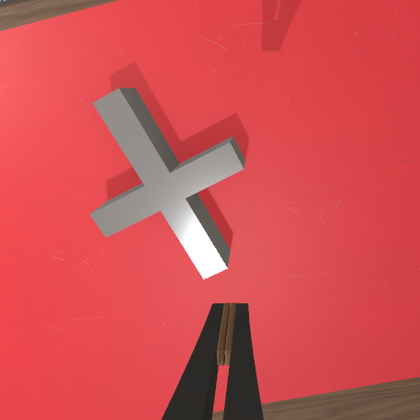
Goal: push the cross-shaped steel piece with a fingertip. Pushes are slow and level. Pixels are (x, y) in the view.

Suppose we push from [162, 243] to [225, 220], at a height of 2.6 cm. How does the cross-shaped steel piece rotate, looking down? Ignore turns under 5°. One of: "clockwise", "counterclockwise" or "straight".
counterclockwise
